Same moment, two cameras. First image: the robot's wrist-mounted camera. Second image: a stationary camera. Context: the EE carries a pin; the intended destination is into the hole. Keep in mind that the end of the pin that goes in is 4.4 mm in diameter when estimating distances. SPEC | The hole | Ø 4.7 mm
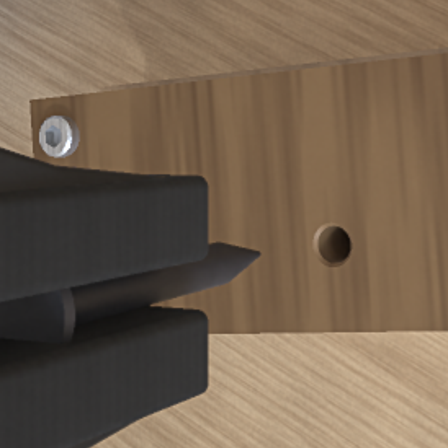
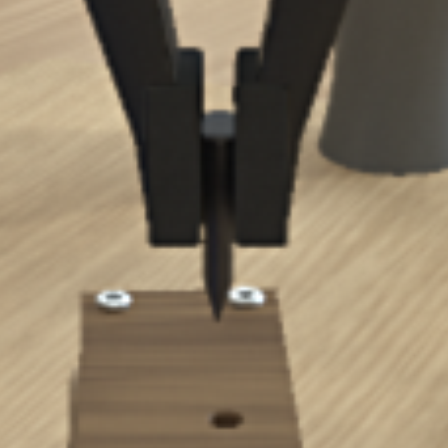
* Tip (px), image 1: [258, 253]

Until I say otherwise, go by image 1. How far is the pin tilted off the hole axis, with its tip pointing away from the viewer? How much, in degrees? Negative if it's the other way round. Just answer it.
0

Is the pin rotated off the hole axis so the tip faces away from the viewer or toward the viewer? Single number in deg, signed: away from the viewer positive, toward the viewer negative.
0
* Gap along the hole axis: 16.3 mm

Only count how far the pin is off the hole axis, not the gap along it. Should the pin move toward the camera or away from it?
away
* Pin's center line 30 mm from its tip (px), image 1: [30, 309]
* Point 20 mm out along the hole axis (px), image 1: [230, 268]
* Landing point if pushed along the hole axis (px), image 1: [338, 236]
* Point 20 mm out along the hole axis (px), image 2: [224, 300]
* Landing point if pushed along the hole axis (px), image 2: [218, 416]
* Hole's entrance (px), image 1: [332, 245]
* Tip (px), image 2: [217, 320]
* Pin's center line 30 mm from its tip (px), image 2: [219, 131]
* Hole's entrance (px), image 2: [225, 419]
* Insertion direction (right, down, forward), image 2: [0.06, 0.91, 0.42]

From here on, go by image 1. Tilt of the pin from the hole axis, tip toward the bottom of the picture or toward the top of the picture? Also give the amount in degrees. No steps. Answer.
Up, 1 degree

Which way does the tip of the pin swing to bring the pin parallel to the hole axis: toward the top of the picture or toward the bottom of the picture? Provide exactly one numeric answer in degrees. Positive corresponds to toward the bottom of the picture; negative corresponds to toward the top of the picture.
1

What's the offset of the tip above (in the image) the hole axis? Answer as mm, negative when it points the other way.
0.9

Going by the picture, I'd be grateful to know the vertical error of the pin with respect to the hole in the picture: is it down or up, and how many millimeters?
Up, 0.9 mm
